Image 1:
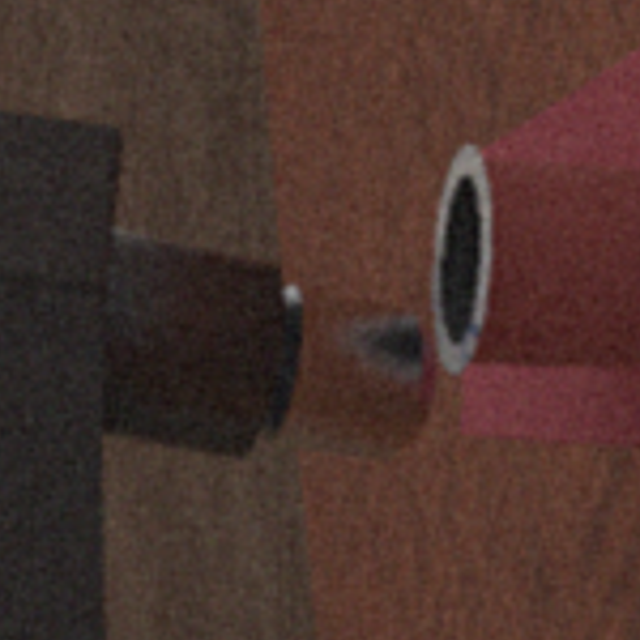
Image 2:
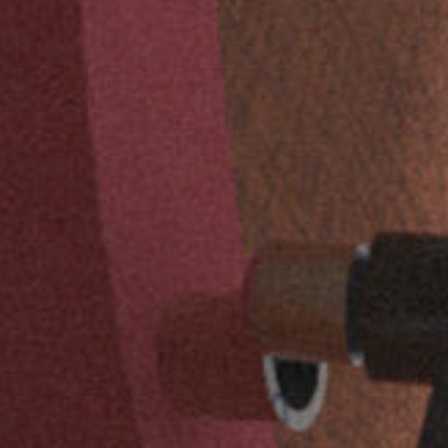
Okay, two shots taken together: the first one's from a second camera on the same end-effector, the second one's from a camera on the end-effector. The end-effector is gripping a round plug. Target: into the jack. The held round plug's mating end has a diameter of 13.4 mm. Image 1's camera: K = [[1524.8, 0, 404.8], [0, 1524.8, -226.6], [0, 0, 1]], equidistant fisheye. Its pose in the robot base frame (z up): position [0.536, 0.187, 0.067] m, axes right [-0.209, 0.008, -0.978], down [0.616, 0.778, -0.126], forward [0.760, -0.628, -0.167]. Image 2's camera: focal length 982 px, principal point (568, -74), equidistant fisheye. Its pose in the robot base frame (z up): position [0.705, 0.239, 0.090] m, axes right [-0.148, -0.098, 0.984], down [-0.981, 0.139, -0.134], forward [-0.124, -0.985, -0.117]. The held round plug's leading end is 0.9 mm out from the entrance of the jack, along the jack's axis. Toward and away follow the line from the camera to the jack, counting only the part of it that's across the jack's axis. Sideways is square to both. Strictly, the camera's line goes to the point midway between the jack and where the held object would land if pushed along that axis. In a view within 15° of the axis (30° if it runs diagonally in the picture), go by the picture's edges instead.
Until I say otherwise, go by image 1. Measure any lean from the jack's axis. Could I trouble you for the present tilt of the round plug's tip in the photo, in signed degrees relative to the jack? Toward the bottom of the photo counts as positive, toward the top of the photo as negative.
+6°

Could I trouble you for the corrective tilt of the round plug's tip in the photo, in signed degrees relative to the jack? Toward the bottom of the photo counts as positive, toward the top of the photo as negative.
-6°

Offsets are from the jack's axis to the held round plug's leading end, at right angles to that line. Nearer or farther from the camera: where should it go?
nearer

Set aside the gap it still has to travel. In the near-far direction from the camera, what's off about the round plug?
It's too far from the camera.

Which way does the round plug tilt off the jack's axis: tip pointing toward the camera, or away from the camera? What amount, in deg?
Away, 7 deg
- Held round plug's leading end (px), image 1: (416, 388)
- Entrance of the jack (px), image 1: (460, 259)
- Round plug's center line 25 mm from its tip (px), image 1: (121, 335)
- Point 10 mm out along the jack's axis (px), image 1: (334, 251)
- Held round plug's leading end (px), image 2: (255, 296)
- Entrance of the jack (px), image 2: (297, 356)
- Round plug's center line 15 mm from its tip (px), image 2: (388, 307)
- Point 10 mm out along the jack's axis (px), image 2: (374, 356)
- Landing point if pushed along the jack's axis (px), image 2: (247, 296)
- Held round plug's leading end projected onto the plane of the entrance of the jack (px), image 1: (426, 388)

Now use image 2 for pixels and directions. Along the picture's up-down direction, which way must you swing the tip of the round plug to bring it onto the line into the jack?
Downward

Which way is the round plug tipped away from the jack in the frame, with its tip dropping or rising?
rising

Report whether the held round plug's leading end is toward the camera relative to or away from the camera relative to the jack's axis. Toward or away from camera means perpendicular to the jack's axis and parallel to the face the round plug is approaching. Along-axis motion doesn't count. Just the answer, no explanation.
Toward

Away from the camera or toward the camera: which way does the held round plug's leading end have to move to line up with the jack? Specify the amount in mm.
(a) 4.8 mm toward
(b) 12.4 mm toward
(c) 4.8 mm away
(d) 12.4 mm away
d
